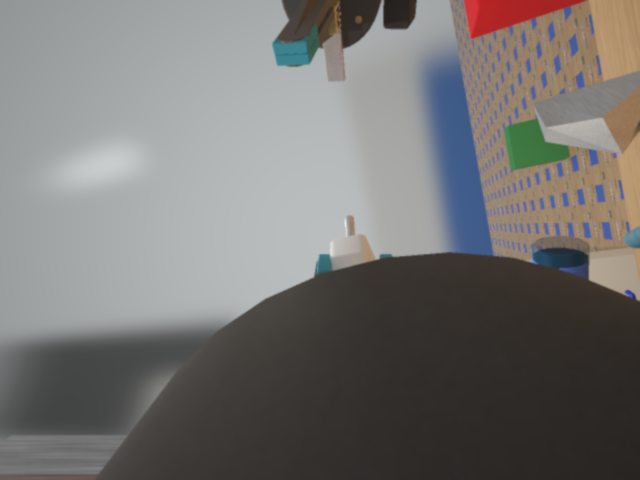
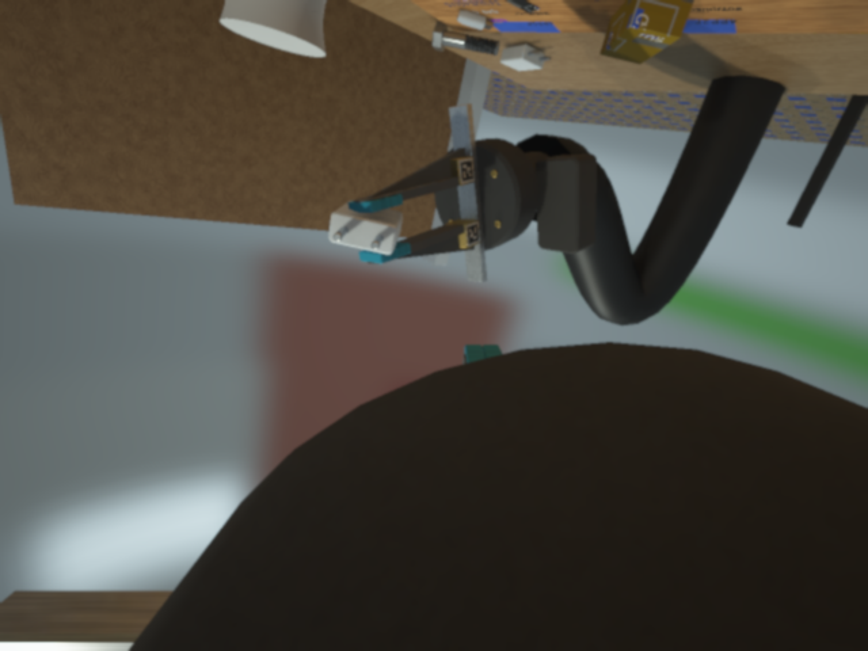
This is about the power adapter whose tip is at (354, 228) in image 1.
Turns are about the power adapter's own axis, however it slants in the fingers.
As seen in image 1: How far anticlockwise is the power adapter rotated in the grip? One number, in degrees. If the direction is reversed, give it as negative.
20
